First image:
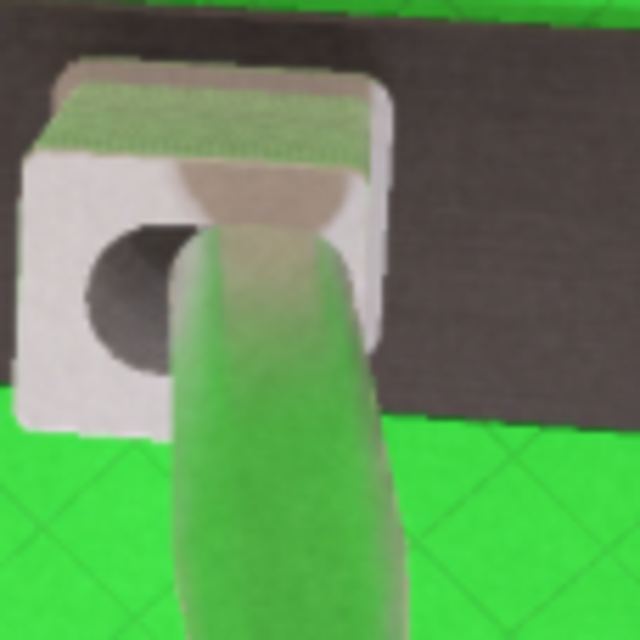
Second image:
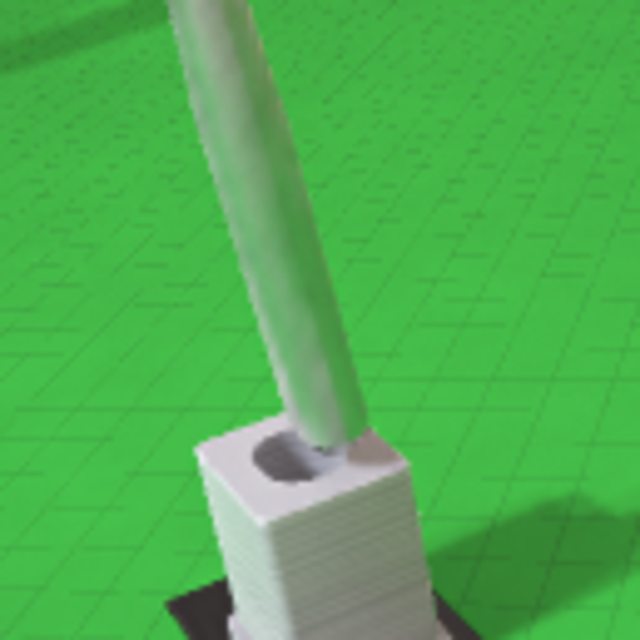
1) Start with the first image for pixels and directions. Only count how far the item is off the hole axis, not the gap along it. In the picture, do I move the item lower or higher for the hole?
Move it lower in the picture.

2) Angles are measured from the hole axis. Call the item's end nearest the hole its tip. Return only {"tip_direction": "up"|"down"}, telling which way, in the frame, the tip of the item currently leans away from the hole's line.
{"tip_direction": "up"}

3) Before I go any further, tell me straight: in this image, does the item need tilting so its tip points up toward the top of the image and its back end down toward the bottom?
No

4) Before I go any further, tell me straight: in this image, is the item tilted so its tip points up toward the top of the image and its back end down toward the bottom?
Yes

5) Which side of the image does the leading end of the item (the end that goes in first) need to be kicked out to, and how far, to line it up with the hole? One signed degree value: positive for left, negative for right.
-5°

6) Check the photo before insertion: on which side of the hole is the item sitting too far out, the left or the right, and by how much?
The right, 6.5 mm

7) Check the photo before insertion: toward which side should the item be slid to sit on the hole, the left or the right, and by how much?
The left, 6.5 mm

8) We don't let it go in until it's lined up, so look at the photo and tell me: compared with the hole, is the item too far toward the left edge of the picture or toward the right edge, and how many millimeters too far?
Toward the right edge, 6.5 mm
